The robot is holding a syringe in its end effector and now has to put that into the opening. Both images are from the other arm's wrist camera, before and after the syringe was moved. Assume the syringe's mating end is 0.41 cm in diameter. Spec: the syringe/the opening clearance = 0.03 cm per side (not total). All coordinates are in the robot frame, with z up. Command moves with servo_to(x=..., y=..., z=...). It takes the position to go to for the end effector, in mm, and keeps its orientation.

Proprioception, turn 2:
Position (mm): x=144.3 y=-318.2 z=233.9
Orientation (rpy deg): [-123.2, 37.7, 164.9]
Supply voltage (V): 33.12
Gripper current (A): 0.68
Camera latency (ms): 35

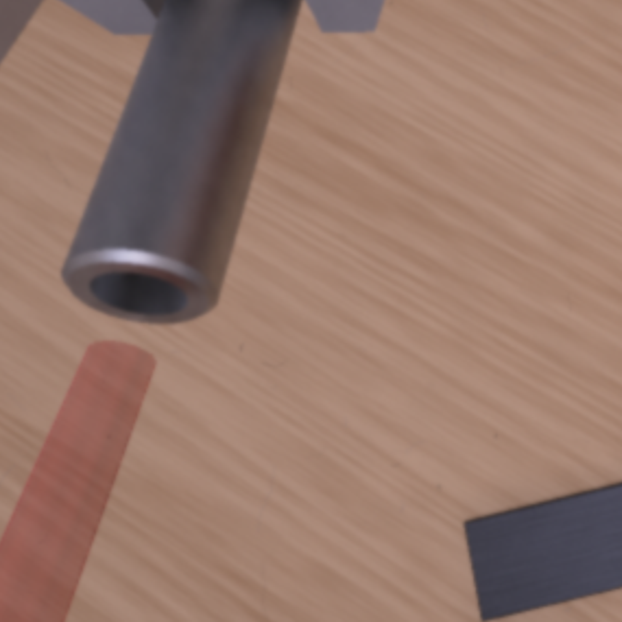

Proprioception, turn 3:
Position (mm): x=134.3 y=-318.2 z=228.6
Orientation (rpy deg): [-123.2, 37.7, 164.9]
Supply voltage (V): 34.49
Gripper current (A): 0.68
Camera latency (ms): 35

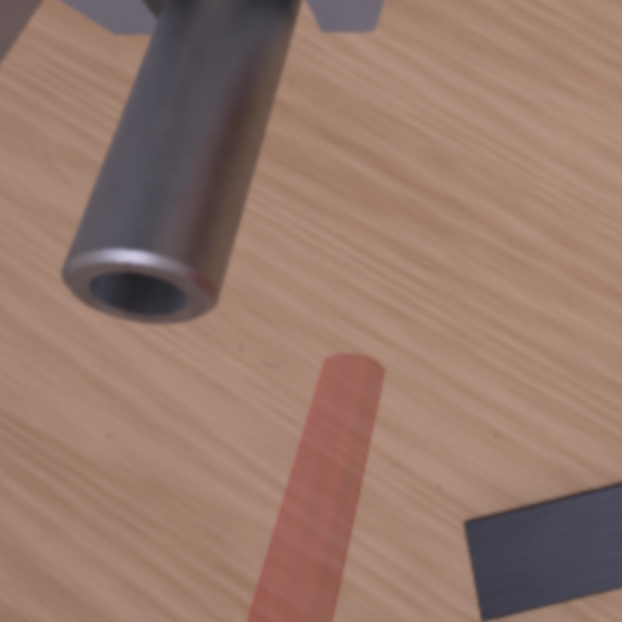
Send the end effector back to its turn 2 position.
servo_to(x=144.3, y=-318.2, z=233.9)
